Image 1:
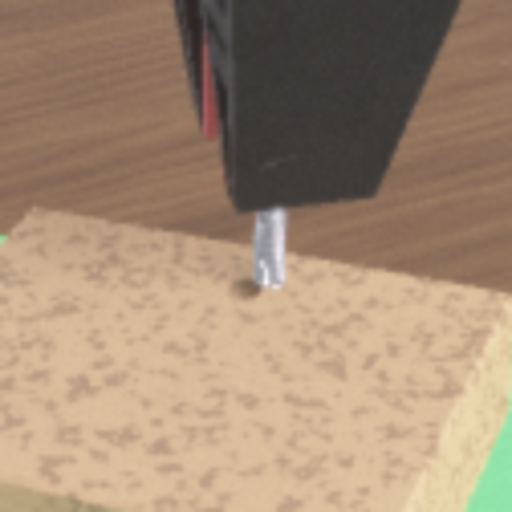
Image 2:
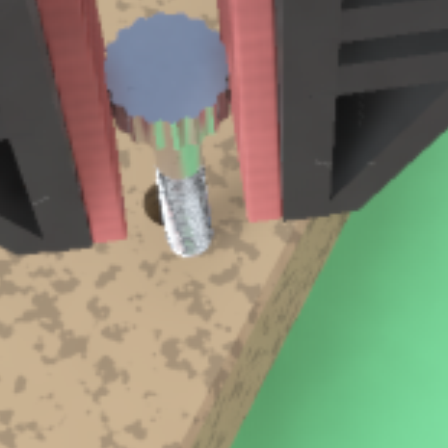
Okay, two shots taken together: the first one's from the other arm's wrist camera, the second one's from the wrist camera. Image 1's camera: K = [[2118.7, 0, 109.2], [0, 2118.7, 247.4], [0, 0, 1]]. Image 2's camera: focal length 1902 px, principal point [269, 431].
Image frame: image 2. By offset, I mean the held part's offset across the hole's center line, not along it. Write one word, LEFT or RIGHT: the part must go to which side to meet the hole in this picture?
LEFT
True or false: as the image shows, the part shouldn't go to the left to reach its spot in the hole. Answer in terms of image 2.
False
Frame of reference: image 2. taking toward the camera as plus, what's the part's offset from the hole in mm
+2.7 mm
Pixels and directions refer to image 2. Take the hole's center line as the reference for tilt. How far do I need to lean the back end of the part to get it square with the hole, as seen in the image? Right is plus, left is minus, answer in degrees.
3°
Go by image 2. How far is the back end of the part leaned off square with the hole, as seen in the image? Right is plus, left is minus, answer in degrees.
-3°
